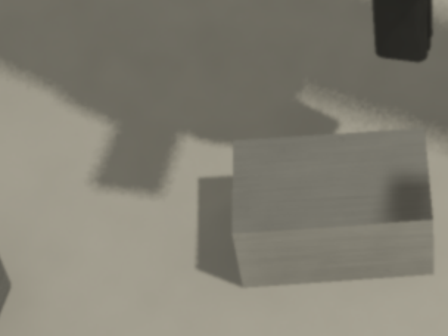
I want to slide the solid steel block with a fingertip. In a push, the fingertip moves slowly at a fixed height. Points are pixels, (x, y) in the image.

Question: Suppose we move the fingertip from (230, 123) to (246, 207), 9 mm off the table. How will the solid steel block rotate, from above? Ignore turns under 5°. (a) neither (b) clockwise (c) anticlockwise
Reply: c
